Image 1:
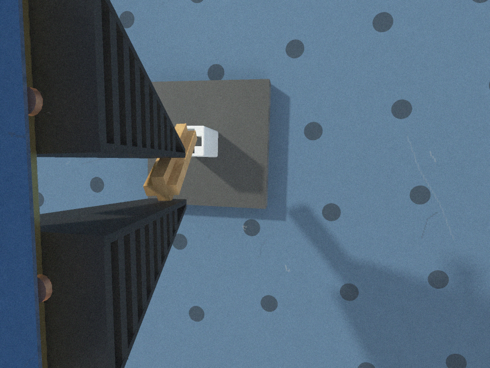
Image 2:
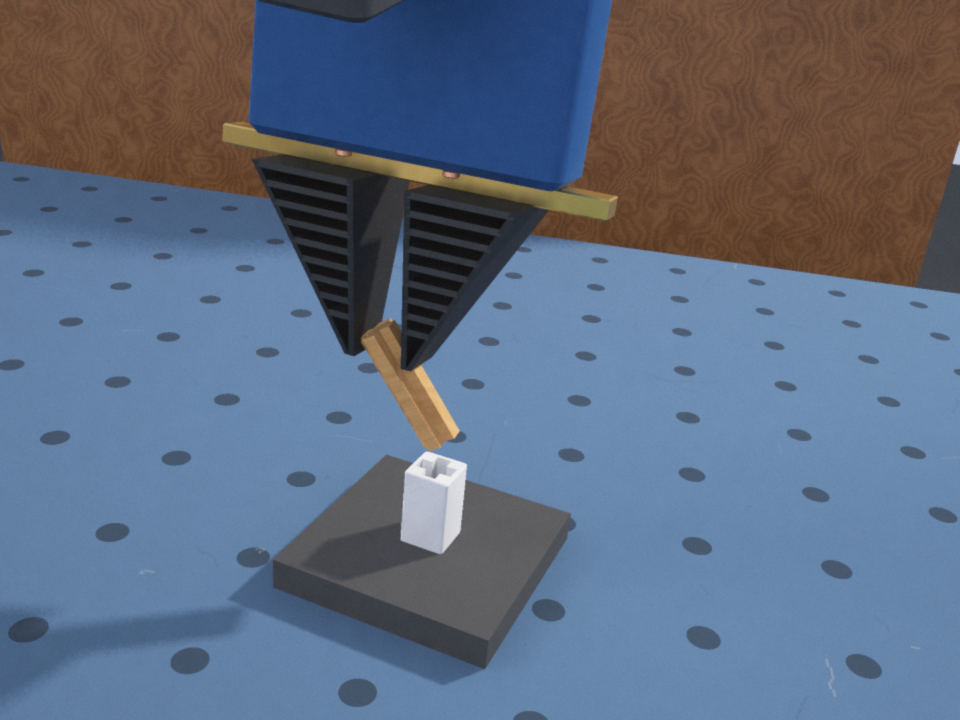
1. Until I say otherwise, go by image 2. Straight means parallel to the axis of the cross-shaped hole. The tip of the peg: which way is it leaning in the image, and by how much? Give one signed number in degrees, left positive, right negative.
-33°

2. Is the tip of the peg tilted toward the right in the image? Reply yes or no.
yes

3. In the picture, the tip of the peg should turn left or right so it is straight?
left

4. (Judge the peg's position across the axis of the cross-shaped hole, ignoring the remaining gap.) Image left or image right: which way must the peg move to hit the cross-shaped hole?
Image left

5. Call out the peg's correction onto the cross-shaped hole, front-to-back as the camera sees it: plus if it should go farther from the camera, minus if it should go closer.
+2.2 mm

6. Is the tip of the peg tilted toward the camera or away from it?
toward

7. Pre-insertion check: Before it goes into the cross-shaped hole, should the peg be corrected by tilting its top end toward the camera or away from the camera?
Its top end should be tilted 7° toward the camera.

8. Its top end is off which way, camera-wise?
Away from the camera.
